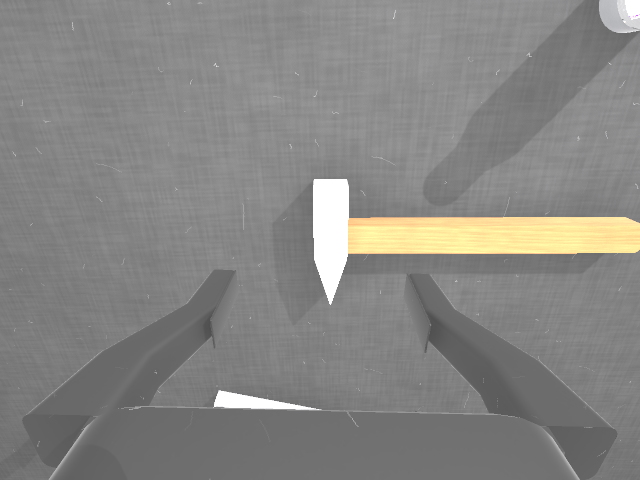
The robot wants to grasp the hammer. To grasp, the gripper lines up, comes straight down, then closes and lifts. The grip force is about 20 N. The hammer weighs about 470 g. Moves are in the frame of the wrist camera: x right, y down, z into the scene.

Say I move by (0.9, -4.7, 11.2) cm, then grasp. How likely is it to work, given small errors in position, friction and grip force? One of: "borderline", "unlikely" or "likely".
unlikely
